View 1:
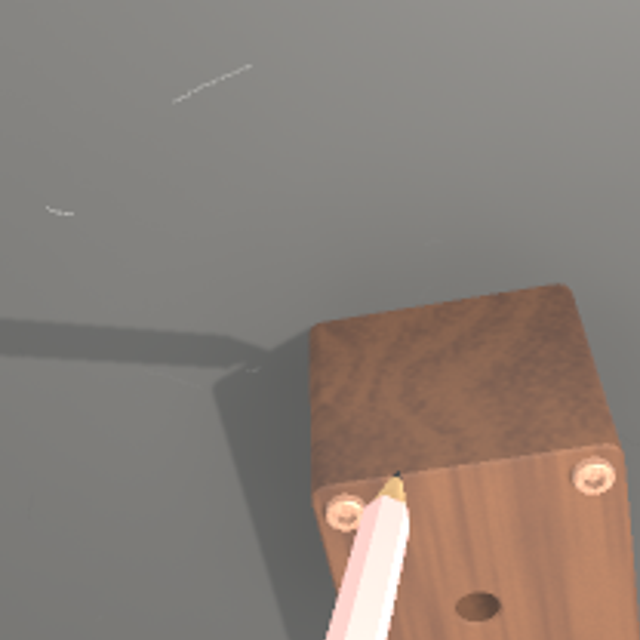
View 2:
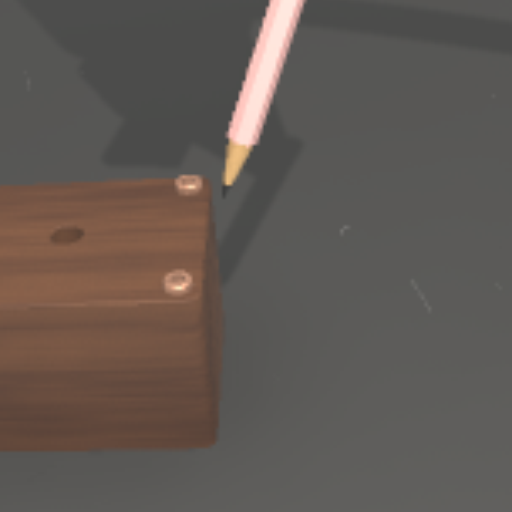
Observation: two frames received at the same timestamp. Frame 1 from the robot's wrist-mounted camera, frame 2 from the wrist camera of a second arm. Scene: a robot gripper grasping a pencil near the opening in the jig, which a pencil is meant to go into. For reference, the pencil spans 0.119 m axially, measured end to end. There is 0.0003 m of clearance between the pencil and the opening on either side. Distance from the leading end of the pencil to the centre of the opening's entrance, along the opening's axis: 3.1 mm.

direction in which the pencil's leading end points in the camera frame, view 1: [0.18, -0.22, 0.96]
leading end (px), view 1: (398, 472)
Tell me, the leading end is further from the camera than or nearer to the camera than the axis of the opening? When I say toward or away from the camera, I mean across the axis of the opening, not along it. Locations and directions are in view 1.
nearer
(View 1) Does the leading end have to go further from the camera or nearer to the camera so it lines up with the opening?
further
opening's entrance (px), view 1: (478, 609)
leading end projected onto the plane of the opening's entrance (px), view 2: (223, 207)
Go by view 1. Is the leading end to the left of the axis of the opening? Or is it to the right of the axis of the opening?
left
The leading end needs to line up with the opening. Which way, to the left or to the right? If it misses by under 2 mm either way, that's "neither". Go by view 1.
right
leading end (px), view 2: (222, 197)
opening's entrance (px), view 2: (66, 234)
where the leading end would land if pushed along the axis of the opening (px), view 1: (396, 459)
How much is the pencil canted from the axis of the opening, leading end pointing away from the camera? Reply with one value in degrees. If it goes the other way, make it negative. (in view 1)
20
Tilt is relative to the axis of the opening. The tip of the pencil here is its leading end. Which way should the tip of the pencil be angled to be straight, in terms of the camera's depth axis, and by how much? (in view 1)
Toward the camera, 20°
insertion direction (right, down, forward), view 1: [0.00, -0.53, 0.85]
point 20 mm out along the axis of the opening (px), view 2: (54, 164)
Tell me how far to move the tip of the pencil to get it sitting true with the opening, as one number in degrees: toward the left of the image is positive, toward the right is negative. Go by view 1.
7°
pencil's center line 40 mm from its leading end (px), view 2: (271, 50)
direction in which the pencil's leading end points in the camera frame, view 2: [-0.27, 0.86, 0.44]
